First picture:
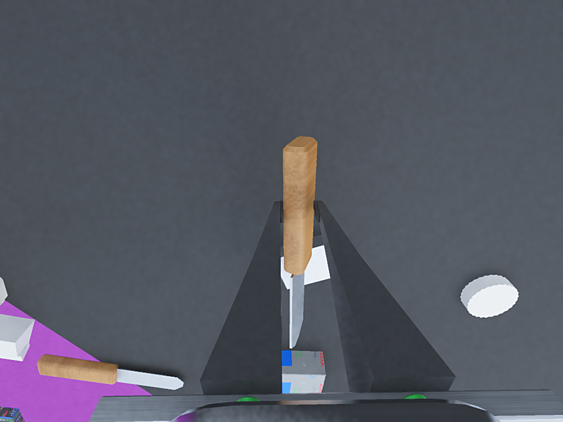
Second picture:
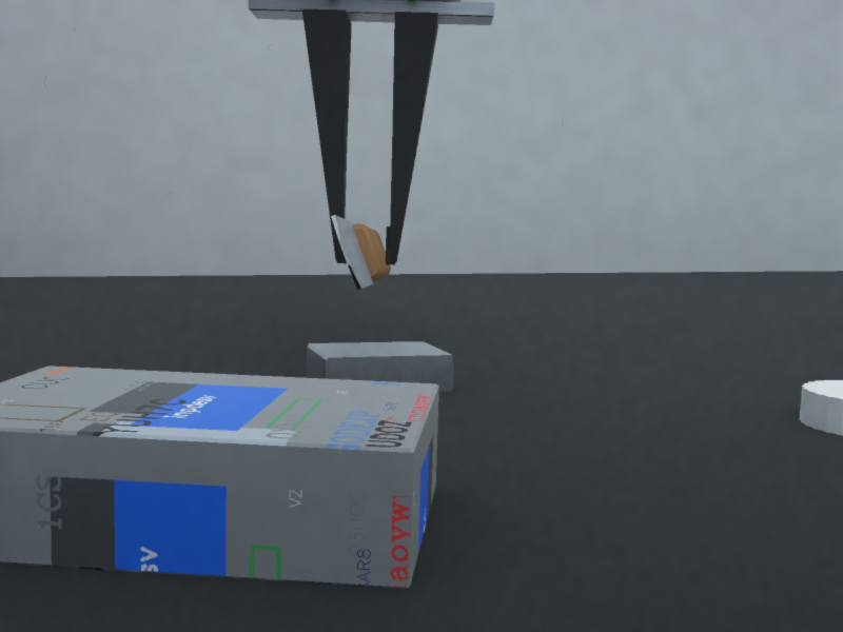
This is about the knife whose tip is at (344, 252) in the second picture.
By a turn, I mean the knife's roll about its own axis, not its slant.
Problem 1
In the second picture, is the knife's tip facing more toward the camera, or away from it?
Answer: Toward
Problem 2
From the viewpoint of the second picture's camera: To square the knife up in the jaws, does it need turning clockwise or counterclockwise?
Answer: Clockwise
